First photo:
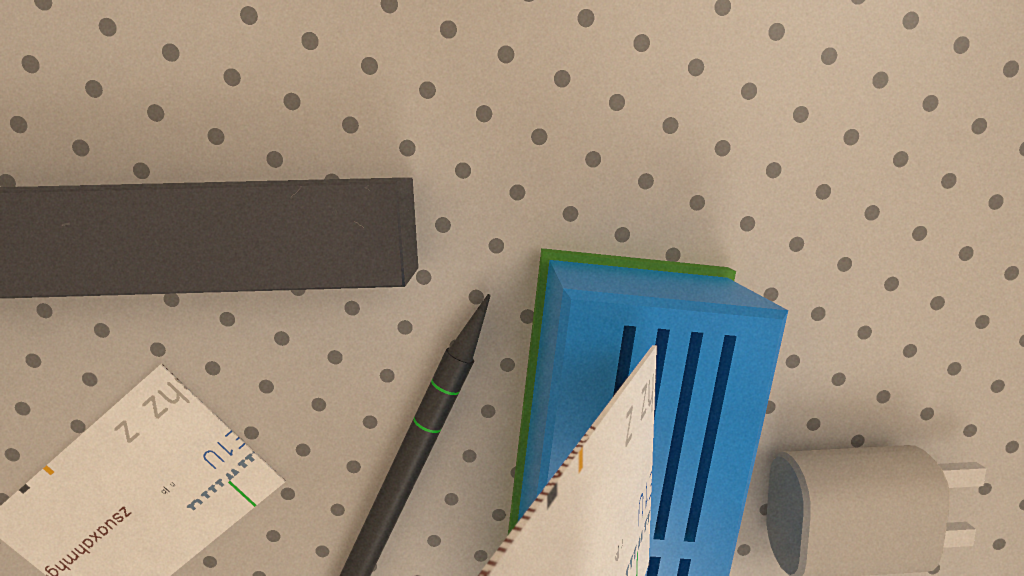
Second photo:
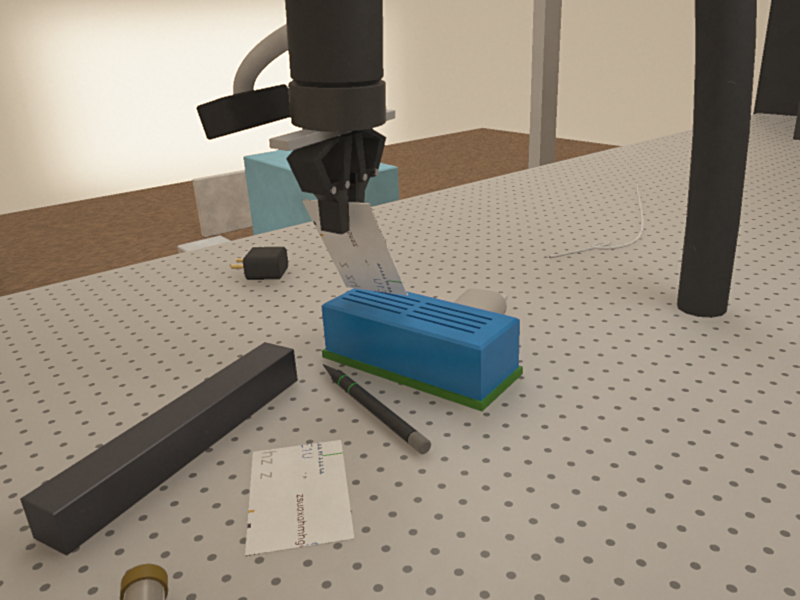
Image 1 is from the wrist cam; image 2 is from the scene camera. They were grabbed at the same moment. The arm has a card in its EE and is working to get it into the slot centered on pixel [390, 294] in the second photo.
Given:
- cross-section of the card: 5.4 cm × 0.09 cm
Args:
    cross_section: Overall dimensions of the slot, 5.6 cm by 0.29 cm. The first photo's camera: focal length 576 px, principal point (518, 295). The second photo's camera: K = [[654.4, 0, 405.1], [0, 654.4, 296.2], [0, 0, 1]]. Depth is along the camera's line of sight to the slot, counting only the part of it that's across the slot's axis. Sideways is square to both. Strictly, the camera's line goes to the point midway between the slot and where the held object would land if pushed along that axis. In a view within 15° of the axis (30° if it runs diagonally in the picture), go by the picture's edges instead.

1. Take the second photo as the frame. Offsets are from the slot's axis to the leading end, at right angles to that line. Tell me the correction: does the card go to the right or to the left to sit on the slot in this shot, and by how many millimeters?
To the right, 10.4 millimeters

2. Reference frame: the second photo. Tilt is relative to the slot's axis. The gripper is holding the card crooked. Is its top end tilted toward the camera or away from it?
toward

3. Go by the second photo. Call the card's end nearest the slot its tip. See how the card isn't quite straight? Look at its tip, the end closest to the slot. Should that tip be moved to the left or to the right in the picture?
Left

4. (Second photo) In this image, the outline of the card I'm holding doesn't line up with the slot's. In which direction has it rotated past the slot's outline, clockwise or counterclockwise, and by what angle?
Counterclockwise, 7°.

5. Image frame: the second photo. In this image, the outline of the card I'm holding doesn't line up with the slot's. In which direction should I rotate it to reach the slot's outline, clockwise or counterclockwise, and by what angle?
Clockwise, 7°.

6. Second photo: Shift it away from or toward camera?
Away

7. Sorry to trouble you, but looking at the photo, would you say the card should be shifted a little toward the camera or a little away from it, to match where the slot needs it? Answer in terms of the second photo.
away

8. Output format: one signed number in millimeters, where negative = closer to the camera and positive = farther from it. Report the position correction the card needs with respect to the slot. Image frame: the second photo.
13.4
